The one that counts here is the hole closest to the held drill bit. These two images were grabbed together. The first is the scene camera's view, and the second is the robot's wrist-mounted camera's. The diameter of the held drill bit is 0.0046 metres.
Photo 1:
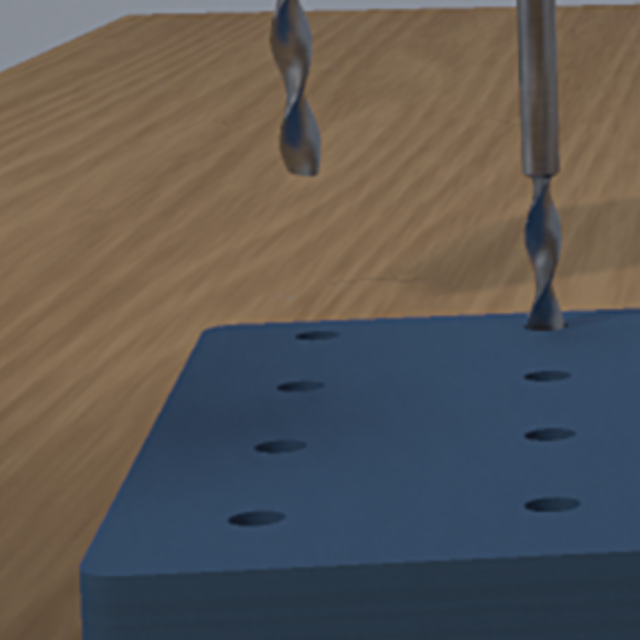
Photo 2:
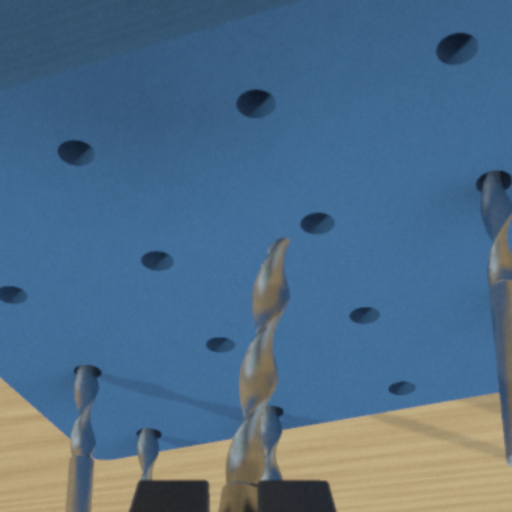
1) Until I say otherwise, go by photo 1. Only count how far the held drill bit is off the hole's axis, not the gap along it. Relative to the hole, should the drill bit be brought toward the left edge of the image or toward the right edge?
It should be brought toward the left edge.
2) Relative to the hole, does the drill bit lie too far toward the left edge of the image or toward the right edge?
It lies too far toward the right edge.
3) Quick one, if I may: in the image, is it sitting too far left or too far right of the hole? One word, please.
right
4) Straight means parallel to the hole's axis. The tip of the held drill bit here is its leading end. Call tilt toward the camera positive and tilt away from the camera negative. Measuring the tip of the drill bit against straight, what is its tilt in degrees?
-7°
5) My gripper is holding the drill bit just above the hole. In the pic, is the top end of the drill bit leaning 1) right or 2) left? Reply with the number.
2
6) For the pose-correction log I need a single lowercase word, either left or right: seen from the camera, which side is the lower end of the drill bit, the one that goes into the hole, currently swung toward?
right
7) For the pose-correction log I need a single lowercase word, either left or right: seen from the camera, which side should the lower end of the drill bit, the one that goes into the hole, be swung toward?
left
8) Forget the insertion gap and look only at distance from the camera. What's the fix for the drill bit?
Move it toward the camera.
